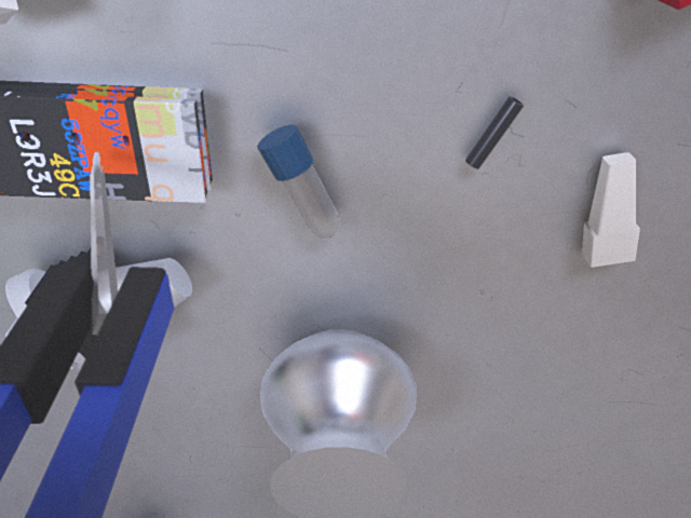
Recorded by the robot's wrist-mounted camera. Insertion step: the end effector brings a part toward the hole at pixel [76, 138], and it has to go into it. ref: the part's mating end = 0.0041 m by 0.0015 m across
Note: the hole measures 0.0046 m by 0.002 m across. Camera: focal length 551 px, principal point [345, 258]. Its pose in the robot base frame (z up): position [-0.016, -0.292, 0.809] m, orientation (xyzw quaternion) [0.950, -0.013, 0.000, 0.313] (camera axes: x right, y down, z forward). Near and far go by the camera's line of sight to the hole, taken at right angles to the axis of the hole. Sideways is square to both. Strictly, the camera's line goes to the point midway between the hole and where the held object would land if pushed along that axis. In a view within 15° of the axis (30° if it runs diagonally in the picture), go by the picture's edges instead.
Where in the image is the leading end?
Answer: [96, 157]

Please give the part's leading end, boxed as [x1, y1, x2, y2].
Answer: [92, 151, 99, 162]

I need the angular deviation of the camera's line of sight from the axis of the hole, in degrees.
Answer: 34°

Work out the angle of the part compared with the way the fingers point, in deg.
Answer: 20°

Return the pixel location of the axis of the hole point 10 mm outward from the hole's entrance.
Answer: [63, 152]

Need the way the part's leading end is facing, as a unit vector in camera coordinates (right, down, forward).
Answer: [-0.36, -0.58, 0.73]

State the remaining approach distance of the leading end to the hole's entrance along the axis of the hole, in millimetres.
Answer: 5 mm

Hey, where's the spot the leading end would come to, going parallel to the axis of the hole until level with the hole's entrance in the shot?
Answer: [101, 150]

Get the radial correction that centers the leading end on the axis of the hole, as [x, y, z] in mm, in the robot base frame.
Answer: [-7.3, 4.3, 0.0]

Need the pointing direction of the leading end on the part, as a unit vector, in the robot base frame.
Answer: [-0.35, 0.04, -0.94]

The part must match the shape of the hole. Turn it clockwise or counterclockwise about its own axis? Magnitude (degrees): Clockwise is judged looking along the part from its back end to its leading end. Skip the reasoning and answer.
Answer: Counterclockwise, 24°

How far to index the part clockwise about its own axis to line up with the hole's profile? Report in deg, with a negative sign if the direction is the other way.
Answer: -24

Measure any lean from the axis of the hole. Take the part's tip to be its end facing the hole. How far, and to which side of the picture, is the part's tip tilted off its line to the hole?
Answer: 15° to the left

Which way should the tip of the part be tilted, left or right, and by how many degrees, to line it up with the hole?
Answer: Right, 15 degrees

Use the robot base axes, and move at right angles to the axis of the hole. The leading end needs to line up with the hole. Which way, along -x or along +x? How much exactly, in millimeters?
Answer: -x, 7 mm

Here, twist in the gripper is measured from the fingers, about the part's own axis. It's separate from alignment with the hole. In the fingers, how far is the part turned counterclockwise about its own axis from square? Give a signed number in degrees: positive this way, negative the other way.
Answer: -24

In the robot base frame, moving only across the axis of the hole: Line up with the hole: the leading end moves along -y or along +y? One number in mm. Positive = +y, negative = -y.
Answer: 4

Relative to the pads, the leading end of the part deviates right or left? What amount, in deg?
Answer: Left, 20°
